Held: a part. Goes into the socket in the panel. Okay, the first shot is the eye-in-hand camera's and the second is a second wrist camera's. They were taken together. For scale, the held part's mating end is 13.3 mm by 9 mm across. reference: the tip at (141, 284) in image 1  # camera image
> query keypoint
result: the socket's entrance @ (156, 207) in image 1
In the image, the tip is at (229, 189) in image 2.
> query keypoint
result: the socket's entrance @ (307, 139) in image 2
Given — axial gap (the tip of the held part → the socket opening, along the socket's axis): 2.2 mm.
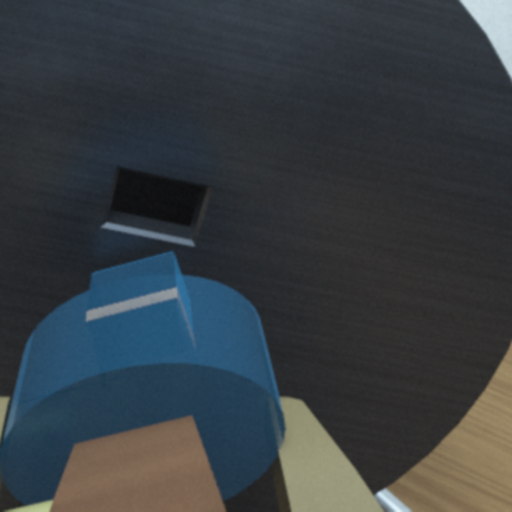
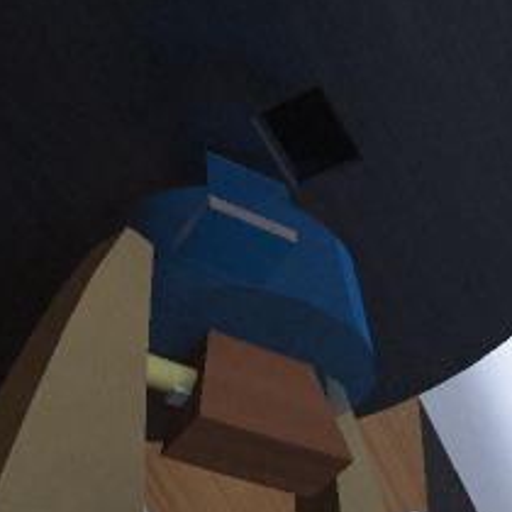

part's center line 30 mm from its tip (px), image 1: (140, 433)
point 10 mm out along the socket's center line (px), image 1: (158, 240)
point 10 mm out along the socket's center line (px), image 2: (317, 184)
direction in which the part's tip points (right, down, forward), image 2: [-0.06, -0.47, 0.88]
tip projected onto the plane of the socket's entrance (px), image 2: (228, 179)
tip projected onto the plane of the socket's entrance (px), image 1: (141, 276)

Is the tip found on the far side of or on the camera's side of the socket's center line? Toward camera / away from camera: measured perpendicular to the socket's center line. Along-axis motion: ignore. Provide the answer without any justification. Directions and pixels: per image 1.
far side

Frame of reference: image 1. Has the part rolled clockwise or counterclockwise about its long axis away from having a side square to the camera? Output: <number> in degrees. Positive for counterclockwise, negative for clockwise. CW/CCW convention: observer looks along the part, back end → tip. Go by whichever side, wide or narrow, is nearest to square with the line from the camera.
18

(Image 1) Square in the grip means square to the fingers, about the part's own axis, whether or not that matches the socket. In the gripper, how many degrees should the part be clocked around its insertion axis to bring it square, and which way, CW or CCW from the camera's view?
18° CW

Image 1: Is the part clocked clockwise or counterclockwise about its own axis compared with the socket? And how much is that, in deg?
counterclockwise, 31°

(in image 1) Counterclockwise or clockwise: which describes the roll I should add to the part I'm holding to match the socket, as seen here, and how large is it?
Clockwise, 31°.
